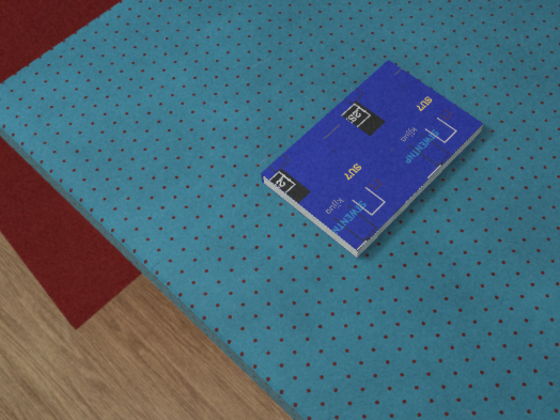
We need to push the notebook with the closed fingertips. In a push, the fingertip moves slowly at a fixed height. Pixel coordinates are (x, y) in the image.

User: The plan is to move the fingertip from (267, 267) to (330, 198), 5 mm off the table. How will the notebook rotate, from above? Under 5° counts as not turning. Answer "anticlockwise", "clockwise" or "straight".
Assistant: straight
